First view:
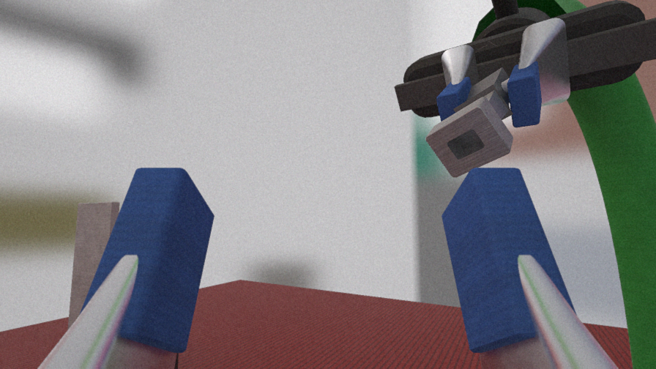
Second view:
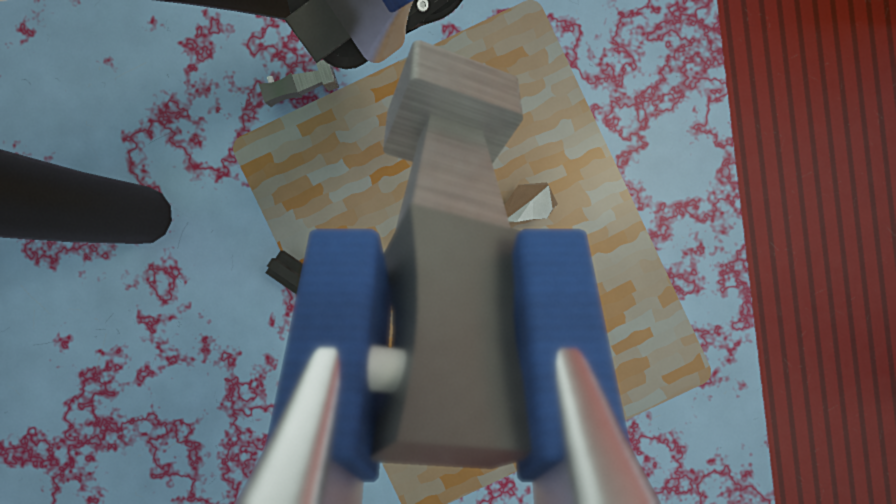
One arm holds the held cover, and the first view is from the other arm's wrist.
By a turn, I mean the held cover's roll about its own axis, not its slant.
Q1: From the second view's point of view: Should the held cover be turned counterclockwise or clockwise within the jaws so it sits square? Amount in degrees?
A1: counterclockwise, 22.2°
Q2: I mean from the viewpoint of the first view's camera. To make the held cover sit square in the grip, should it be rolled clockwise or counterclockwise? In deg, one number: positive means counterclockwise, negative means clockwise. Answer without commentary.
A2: -22.2
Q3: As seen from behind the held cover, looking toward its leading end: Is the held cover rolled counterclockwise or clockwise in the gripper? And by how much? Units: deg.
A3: clockwise, 22.2°
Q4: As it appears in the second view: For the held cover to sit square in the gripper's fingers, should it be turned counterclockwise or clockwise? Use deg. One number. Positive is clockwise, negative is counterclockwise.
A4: -22.2
